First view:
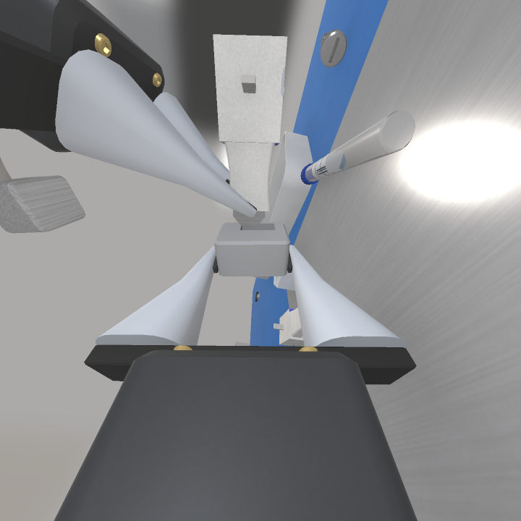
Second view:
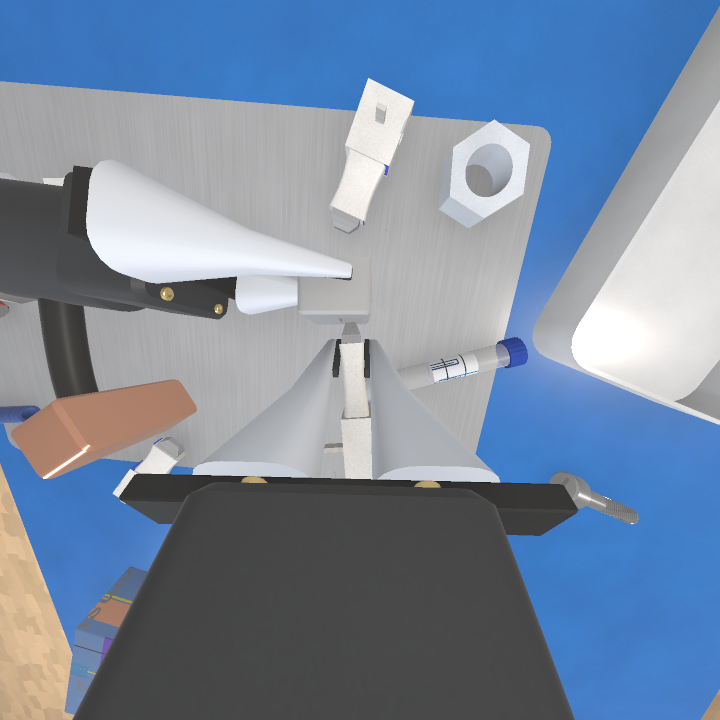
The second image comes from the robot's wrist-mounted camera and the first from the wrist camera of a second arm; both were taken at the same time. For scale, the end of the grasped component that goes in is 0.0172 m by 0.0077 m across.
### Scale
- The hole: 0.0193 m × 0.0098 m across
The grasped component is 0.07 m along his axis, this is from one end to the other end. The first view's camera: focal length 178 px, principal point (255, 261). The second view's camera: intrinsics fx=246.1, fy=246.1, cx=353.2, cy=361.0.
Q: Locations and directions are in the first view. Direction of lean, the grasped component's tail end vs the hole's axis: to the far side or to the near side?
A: far side

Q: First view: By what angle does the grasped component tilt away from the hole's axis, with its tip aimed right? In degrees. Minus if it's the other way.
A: -2

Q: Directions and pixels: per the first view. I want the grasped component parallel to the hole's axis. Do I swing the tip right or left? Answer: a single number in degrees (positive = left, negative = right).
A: -2
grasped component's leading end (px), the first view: (249, 224)
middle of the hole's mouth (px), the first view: (257, 226)
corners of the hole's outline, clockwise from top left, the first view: (241, 223), (274, 223), (275, 230), (240, 230)
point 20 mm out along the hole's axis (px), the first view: (257, 189)
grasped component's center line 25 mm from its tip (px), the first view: (249, 175)
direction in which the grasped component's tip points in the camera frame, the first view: [-0.03, 0.88, 0.48]
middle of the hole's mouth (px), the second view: (351, 321)
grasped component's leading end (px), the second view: (350, 323)
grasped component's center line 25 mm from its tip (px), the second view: (355, 379)
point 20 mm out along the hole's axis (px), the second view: (350, 364)
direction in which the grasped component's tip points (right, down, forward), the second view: [-0.07, -0.99, -0.08]
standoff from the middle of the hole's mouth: 0.0014 m
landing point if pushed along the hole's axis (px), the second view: (351, 319)
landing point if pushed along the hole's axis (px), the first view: (249, 226)

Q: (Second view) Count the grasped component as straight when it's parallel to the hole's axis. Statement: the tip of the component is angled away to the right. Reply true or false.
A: false

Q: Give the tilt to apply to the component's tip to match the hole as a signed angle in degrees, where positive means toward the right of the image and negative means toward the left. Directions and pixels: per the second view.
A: +5°

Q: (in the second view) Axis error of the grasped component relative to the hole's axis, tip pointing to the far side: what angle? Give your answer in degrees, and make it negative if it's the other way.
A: -2

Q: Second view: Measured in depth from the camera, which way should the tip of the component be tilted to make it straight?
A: Away from the camera

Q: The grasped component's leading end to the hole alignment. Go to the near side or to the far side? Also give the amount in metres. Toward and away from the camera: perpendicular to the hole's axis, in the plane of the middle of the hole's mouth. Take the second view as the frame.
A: 0.0048 m to the far side

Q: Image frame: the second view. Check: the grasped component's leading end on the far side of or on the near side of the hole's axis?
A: near side
